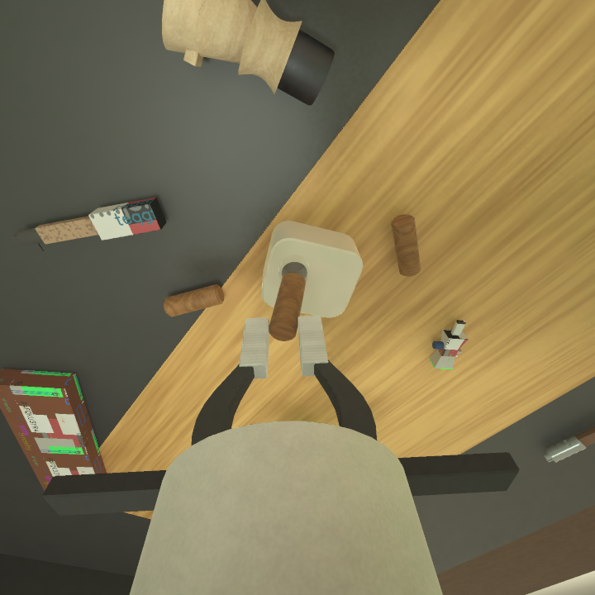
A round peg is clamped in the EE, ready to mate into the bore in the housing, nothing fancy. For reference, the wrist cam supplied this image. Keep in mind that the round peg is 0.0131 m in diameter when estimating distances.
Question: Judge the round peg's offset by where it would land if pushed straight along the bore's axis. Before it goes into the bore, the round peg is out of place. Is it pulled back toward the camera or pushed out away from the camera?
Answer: Pushed out
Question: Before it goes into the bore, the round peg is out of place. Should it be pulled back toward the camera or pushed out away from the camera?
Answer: Pulled back
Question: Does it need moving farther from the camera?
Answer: No.
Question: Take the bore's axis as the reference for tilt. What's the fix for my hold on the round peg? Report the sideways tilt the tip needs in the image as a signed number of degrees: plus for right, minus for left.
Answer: -11°
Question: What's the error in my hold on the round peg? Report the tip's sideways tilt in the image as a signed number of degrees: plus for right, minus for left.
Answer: 11°
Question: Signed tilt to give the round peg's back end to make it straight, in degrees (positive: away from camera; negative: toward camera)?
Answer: -11°
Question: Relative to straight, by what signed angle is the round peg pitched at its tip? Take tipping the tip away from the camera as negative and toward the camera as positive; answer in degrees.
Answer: +11°
